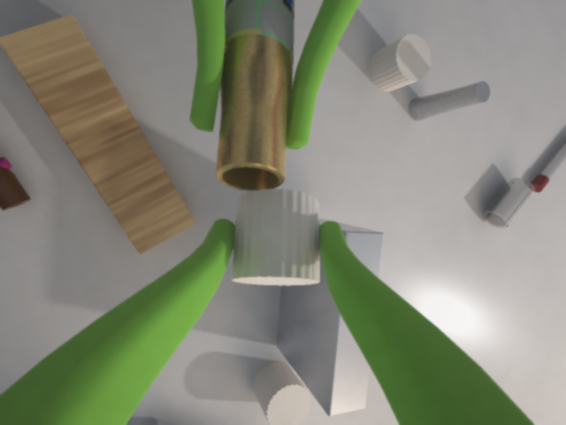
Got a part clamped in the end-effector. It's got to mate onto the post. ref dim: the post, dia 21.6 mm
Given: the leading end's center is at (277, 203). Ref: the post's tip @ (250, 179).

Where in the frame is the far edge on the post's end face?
(251, 191)
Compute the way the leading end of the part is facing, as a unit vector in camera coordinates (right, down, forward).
[0.02, -0.95, 0.30]
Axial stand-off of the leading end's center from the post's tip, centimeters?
0.19 cm
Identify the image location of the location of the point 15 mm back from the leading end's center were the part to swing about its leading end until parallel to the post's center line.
(276, 244)
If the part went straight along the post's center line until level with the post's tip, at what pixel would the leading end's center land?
(278, 198)
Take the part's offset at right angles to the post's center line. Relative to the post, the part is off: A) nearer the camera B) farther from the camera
B
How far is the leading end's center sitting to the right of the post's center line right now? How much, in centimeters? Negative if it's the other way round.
+0.95
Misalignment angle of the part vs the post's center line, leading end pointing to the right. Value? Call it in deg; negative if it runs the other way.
0.0
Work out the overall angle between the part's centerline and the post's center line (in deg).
0.0
